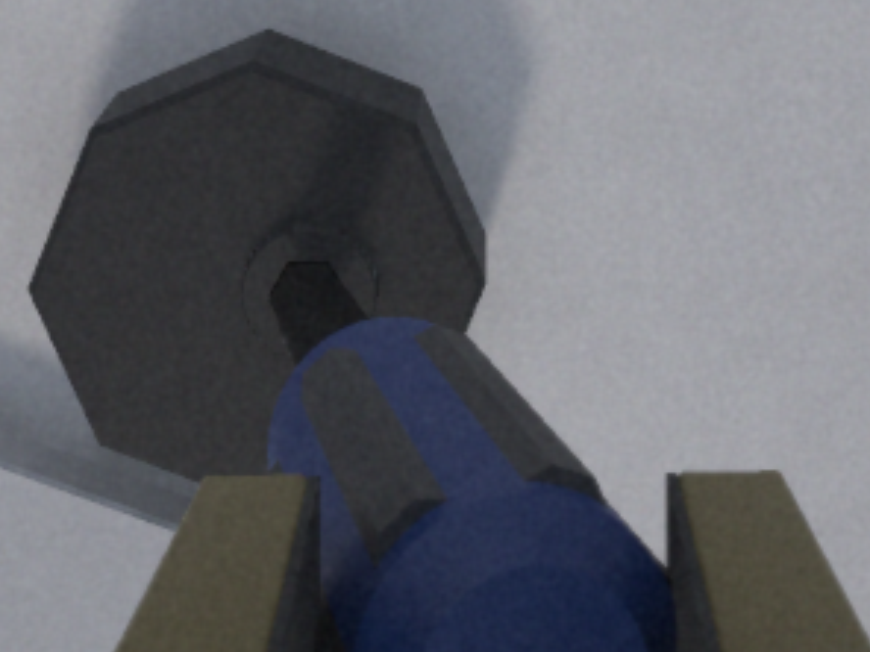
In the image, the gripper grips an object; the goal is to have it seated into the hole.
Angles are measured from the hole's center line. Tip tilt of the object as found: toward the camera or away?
As found, the tip is tilted 13.3° away from the camera.

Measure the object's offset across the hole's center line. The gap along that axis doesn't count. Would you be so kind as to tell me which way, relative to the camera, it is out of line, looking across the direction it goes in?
Toward the camera

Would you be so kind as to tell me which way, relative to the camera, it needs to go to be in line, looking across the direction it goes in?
Away from the camera

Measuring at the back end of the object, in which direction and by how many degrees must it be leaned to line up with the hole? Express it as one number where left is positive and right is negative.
+10.0°

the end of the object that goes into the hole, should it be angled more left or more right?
right

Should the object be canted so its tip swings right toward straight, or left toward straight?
Right
